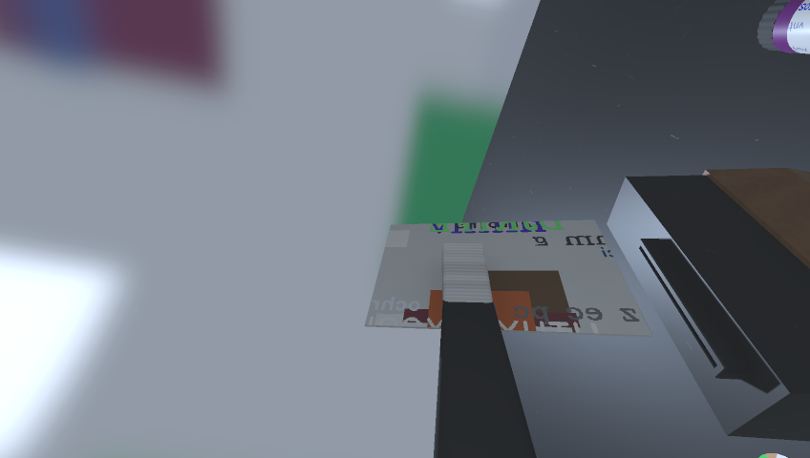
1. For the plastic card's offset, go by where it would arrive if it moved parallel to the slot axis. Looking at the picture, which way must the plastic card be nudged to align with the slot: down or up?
Down
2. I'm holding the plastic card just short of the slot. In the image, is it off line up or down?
up
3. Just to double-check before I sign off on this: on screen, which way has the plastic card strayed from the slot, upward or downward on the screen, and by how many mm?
Upward, 10.0 mm
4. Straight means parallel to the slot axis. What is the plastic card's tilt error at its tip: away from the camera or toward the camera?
The tip is off by 4° toward the camera.
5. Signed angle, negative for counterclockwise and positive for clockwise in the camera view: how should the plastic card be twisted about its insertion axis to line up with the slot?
2°
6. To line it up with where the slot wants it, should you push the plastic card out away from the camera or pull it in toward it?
Push out
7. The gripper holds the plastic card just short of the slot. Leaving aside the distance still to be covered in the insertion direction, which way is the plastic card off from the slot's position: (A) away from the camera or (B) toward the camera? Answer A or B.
B
